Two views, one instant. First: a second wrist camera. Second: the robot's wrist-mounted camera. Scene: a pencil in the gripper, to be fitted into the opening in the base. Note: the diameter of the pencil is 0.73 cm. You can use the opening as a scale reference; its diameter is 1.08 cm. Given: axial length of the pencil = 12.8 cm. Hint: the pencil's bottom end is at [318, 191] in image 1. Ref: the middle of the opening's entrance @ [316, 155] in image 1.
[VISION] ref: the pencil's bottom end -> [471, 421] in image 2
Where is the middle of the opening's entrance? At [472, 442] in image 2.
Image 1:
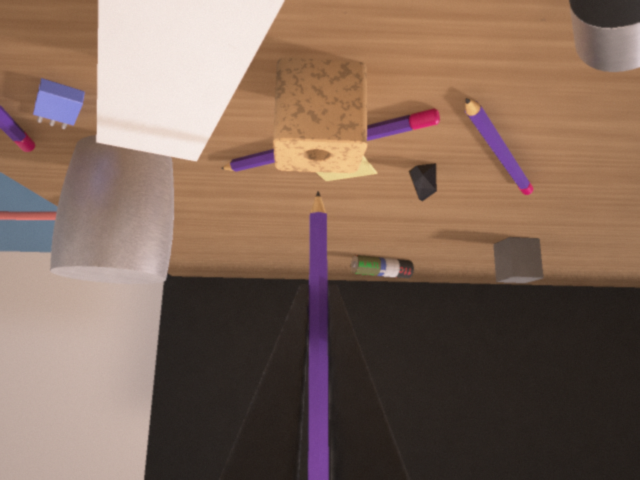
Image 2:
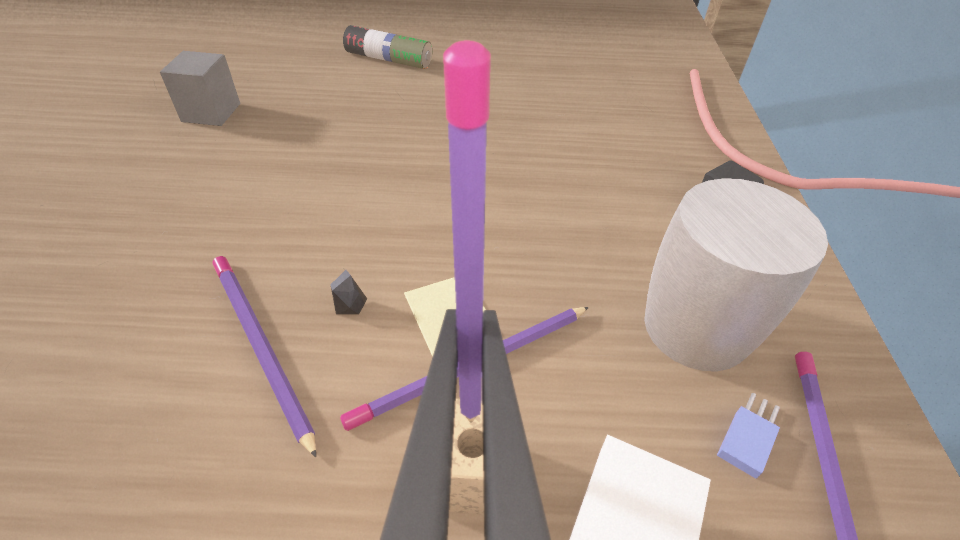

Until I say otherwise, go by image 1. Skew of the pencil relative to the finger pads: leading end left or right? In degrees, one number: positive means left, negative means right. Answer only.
+1
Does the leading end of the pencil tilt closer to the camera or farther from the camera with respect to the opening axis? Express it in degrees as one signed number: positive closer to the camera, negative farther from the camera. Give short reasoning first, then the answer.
If it were straight, the pencil would be seen about 70° from end-on
It's seen about 68° from end-on
Its rear end leans 70 - 68 = 2° closer to the camera, so its leading end points farther from the camera
=> -2
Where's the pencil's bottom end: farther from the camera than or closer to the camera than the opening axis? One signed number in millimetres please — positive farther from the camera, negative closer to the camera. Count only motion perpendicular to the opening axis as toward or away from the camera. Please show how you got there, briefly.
Image 1: leading end at [318, 191], opening at [316, 155]
Image 2: leading end at [471, 421], opening at [472, 442]
Let g be the gap along the axis, d the offset away from image 1's camera, and s the offset to the right in image 1
s ≈ 0.8 mm
In image 1 it looks 13.4 mm out along the axis: 0.91 g + 0.42 d = 13.4
In image 2 it looks 6.5 mm out along the axis: 0.43 g + 0.9 d - 0.01 s = 6.5
Solving: g = 14.6 mm, d = 0.3 mm
=> +0.3
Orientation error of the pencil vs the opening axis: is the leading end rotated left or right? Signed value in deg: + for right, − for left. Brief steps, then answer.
Leading end at [318, 191]
50 mm back along its center line: [318, 324]
If it were straight, that would be at [315, 325]
The difference has a component of 2.6 px right
At about 2.84 px/mm, that's 2.6 / 2.84 = 0.9 mm
Its rear end leans asin(0.9 / 50) = 1° that way, so its leading end points left
=> -1
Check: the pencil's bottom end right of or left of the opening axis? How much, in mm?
right, 0.8 mm
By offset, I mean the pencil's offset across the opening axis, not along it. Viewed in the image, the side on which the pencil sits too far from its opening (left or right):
Right
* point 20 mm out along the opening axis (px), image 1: [315, 204]
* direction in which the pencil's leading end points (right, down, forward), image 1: [0.00, -0.96, 0.27]
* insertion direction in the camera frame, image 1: [0.02, -0.97, 0.24]
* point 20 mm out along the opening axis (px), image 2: [473, 414]
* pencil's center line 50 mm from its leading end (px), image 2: [470, 335]
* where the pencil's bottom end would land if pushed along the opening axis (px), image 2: [470, 441]
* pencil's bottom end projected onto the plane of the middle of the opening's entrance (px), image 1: [318, 156]
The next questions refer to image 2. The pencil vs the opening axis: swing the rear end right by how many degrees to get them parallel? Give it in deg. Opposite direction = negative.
+1
